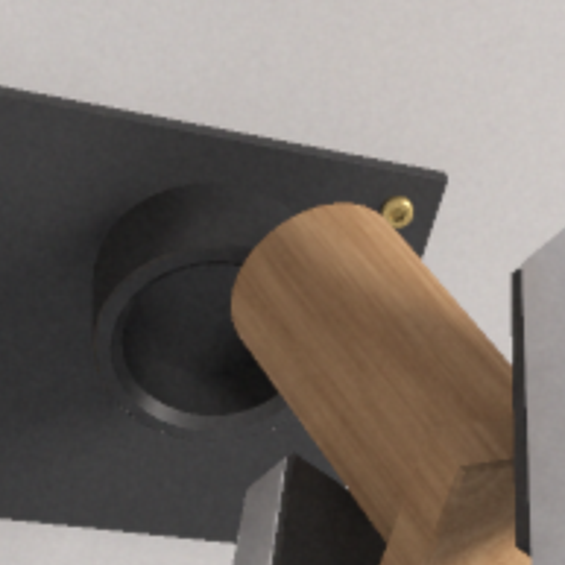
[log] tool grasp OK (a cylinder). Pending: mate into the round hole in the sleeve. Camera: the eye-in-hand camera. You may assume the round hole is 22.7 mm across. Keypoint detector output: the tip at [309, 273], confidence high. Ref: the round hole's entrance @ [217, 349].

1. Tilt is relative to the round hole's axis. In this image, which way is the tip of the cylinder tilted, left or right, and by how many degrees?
Left, 20 degrees
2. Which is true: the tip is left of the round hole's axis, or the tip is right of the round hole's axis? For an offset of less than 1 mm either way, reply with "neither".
right
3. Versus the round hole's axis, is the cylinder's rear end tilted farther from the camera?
yes
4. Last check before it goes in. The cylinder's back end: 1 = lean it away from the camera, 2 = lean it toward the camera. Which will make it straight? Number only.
2
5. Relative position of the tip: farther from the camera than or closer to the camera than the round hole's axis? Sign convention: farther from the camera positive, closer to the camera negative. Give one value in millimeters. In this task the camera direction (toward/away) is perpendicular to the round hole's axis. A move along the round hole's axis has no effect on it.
-12.2
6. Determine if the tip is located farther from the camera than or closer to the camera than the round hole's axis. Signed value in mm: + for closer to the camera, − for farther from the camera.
12.2
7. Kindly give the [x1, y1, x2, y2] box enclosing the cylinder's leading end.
[240, 209, 376, 334]
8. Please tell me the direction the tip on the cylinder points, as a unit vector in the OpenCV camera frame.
[-0.51, -0.63, 0.59]
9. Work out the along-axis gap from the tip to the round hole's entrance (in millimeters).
4.7
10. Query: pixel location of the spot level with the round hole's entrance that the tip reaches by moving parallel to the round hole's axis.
[305, 251]
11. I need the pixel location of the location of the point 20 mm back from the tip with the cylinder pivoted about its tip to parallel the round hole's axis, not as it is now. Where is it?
[329, 375]
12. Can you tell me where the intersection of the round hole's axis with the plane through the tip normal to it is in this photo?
[219, 371]
